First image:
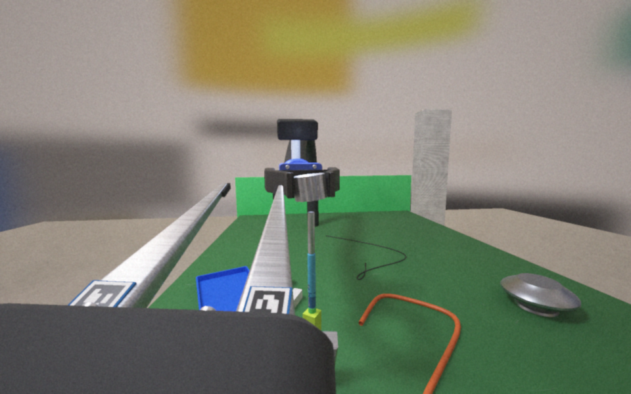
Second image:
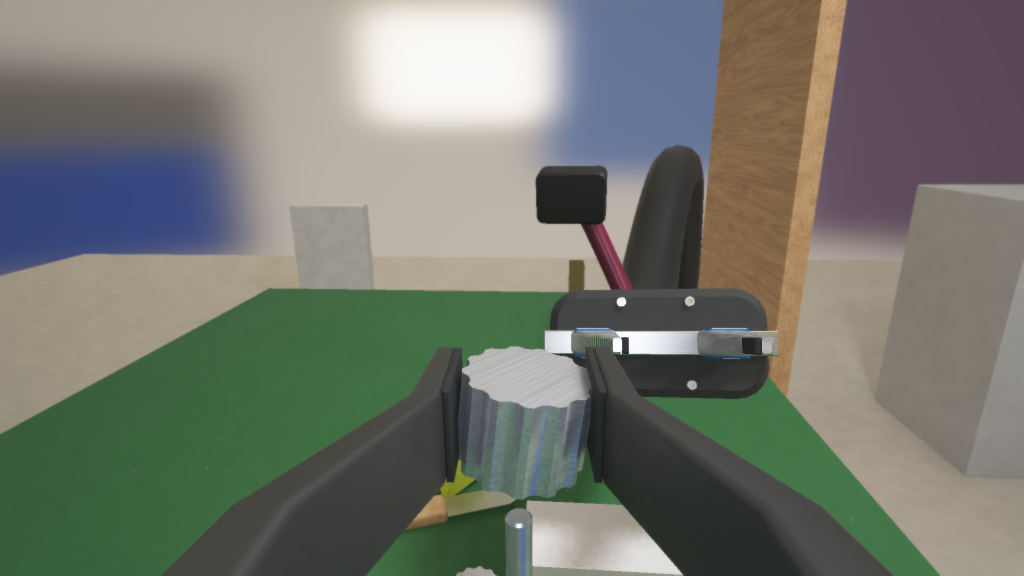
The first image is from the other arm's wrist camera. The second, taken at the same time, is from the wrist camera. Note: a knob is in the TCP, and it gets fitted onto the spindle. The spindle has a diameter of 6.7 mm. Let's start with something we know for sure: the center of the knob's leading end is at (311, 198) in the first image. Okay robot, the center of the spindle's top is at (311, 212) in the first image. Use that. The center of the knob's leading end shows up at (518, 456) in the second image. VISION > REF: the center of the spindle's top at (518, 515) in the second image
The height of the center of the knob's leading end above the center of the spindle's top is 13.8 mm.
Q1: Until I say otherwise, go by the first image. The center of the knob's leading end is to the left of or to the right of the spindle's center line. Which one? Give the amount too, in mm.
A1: right, 0.5 mm
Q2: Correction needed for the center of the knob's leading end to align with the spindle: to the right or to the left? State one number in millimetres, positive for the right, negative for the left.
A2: -0.5
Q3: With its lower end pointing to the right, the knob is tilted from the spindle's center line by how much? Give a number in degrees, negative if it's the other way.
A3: 6.7
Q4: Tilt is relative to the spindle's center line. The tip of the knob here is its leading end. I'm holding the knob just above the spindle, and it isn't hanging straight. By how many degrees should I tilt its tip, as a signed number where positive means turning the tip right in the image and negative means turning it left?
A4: -6.7°
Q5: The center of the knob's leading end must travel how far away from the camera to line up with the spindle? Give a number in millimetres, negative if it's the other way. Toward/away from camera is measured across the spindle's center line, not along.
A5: 4.1
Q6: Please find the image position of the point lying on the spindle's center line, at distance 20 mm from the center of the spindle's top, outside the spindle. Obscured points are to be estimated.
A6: (310, 191)
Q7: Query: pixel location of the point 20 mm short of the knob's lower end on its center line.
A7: (308, 177)
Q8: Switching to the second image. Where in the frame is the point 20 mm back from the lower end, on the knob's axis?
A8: (528, 382)
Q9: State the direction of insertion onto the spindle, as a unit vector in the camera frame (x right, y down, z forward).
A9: [0.01, 0.96, 0.28]
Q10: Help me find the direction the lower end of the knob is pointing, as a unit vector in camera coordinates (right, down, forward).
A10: [-0.10, 0.95, 0.29]
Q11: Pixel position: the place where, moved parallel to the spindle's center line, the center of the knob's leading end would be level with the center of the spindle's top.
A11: (519, 504)
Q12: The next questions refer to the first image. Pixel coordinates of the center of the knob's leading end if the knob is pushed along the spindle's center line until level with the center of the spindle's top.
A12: (311, 213)
